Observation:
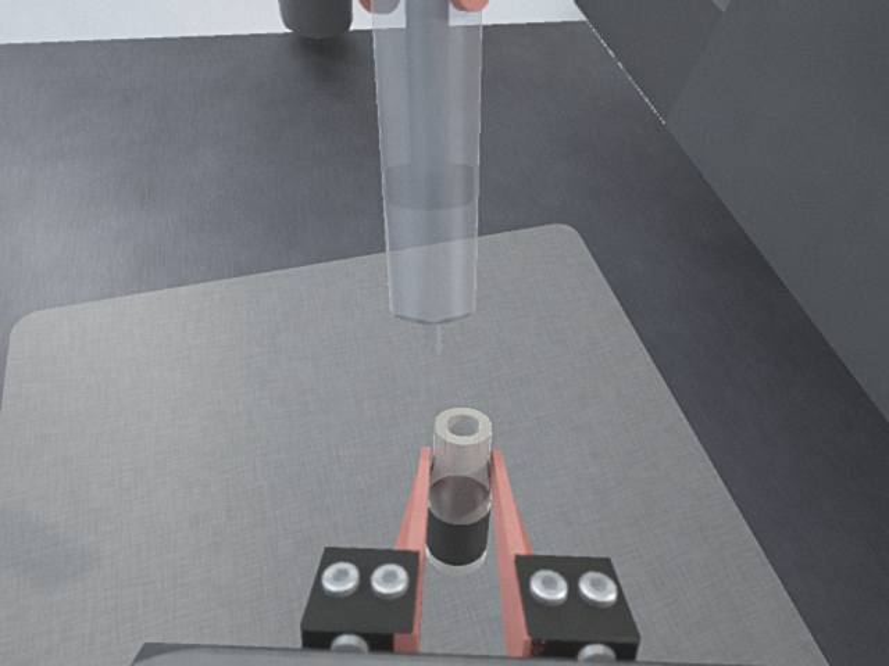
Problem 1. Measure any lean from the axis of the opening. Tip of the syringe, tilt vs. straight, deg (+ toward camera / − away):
2°
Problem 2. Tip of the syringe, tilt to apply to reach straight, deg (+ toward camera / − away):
-2°
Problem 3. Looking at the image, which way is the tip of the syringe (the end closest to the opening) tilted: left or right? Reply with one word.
right
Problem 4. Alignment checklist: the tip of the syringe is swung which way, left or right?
right
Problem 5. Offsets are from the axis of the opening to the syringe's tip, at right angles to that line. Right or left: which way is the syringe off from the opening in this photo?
It's off to the left.
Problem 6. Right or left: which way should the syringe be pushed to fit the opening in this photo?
It should be pushed to the right.
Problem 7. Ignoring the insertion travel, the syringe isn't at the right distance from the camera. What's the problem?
It's too far from the camera.
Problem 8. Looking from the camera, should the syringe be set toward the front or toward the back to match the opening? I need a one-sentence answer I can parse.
It should be set toward the front.
